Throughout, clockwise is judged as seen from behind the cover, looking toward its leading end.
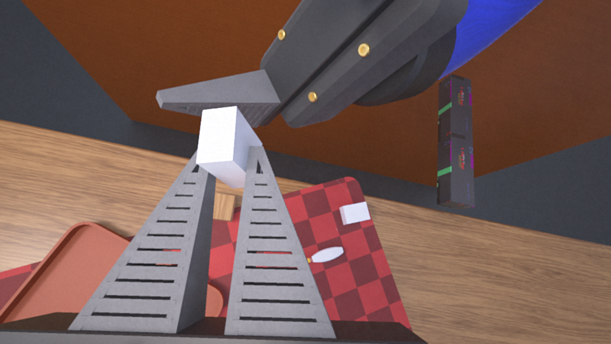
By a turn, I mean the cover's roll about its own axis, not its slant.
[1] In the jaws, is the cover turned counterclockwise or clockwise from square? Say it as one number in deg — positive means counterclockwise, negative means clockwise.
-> 8
